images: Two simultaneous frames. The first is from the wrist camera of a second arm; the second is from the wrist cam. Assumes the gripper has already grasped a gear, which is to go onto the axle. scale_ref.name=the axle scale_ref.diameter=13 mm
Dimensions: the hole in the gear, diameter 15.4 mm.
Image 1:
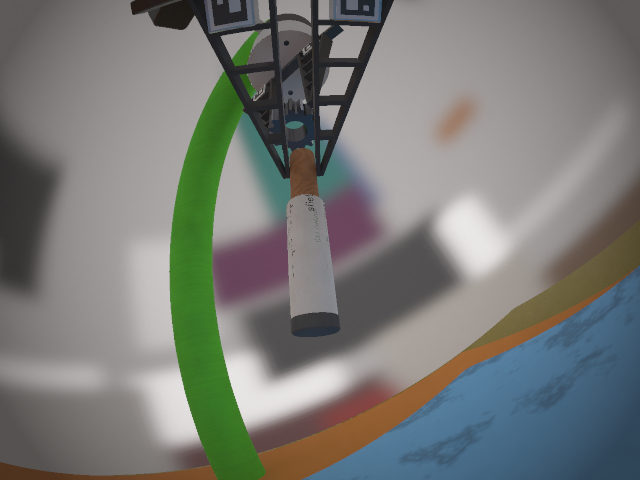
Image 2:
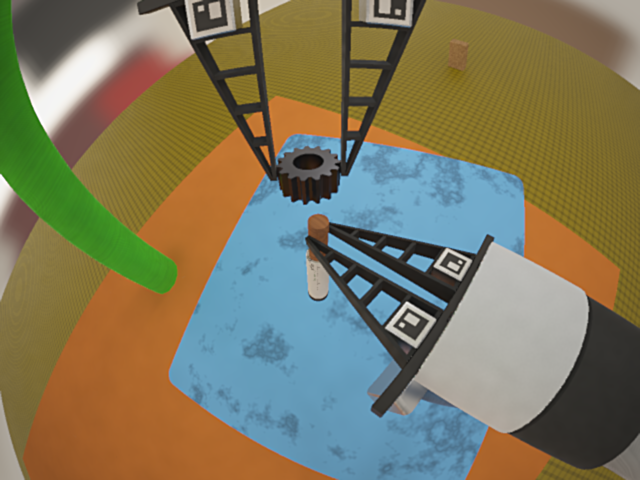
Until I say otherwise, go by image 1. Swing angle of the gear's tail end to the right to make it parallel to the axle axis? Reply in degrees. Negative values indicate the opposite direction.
1
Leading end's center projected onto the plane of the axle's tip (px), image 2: (310, 221)
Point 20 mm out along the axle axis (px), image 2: (318, 195)
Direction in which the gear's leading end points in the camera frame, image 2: [0.02, 0.66, 0.75]
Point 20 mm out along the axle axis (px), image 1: (300, 134)
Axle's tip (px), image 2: (318, 221)
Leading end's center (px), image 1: (294, 131)
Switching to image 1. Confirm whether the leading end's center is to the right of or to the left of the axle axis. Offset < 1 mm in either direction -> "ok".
Left
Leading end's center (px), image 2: (309, 184)
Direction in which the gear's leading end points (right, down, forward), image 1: [0.12, 0.83, -0.54]
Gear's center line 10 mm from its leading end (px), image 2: (308, 169)
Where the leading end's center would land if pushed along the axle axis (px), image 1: (295, 162)
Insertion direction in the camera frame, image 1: [0.10, 0.85, -0.52]
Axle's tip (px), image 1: (302, 157)
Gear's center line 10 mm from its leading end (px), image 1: (294, 123)
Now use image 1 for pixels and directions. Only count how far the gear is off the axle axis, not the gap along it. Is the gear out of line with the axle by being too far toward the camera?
No
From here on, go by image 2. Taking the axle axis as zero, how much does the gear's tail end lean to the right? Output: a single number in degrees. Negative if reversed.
-2
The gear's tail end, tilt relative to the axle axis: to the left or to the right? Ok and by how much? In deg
2° left
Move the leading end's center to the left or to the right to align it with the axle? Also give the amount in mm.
4.6 mm right
